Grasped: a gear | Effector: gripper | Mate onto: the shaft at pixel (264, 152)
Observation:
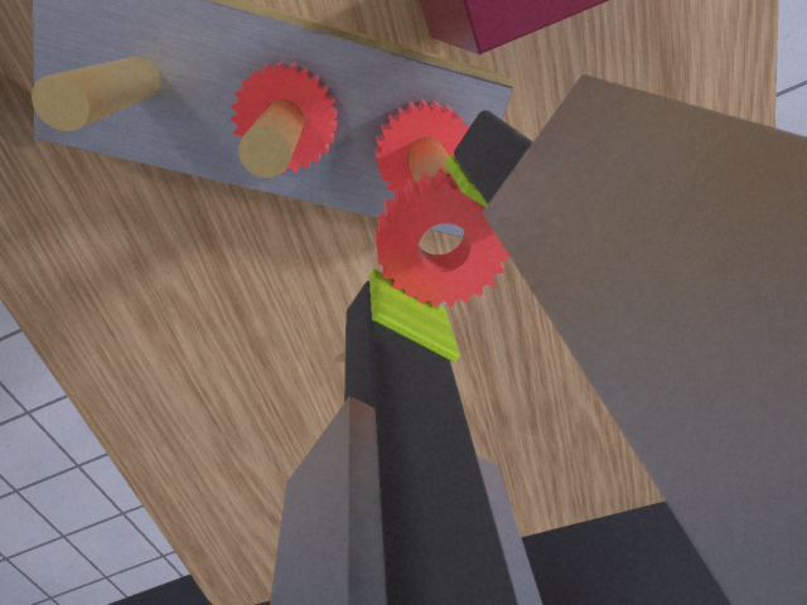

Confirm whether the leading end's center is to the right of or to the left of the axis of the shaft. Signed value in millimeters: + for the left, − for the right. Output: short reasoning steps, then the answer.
Leading end at (439, 232), shaft at (264, 152)
Gap along the axis ≈ 4.6 mm
Pushed straight on, it lands at (437, 226)
Its miss has a component of 171.0 px to the right
Scale that way ≈ 3.92 px/mm
Offset = 171.0 / 3.92 = 43.6 mm
Final answer: -43.6
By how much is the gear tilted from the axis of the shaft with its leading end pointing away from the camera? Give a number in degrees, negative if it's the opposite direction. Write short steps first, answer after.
Leading end at (439, 232)
10 mm back along its center line: (444, 247)
If it were straight, that would be at (445, 246)
The difference has a component of 0.9 px further from the camera
At about 3.84 px/mm, that's 0.9 / 3.84 = 0.2 mm
Its back end leans asin(0.2 / 10) = 1° that way, so its leading end points nearer to the camera
Final answer: -1
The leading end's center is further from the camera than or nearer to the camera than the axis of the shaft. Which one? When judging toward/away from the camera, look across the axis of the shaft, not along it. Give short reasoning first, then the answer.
Leading end at (439, 232), shaft at (264, 152)
Gap along the axis ≈ 4.6 mm
Pushed straight on, it lands at (437, 226)
Its miss has a component of 73.4 px further from the camera
Scale that way ≈ 3.81 px/mm
Offset = 73.4 / 3.81 = 19.3 mm
Final answer: further
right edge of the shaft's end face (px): (290, 152)
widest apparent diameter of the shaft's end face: 54 px
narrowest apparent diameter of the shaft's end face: 49 px
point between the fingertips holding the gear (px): (444, 239)
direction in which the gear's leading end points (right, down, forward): [-0.05, -0.47, 0.88]
